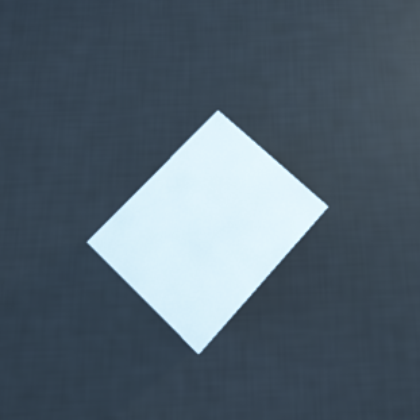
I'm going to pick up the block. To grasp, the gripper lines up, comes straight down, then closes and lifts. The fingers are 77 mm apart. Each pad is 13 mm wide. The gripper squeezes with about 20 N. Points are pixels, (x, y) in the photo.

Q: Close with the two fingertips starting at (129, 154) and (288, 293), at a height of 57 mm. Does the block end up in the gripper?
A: No
